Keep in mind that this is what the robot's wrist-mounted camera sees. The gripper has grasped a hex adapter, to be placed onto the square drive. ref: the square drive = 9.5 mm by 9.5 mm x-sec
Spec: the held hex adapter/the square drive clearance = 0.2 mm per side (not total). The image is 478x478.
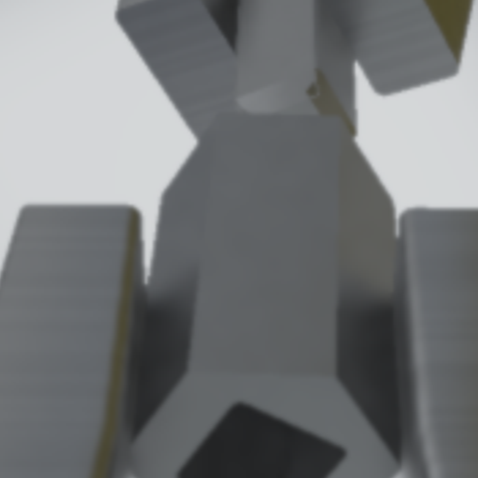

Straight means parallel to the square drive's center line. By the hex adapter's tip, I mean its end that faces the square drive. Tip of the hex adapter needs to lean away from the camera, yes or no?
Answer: No
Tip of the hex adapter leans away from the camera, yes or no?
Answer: Yes
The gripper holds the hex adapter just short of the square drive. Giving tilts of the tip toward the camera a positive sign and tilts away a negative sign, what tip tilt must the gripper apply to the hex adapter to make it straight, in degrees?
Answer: +3.9°
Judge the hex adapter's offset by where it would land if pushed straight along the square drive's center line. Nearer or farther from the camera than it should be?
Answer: nearer
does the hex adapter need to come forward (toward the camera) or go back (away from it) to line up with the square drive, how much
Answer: back, 2.6 mm
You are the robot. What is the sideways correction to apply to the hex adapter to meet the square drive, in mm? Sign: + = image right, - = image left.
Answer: +1.6 mm
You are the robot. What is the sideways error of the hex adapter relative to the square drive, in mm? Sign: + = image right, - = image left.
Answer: -1.6 mm
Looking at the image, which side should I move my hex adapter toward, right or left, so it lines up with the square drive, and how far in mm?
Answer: Right, 1.6 mm
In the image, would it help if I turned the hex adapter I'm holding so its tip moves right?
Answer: No
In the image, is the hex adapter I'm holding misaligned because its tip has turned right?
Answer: Yes
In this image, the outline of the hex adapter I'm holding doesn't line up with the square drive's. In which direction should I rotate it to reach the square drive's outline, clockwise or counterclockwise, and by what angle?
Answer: Clockwise, 32.8°.
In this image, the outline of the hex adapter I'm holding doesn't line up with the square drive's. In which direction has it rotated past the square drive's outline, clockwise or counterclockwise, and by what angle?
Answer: Counterclockwise, 32.8°.
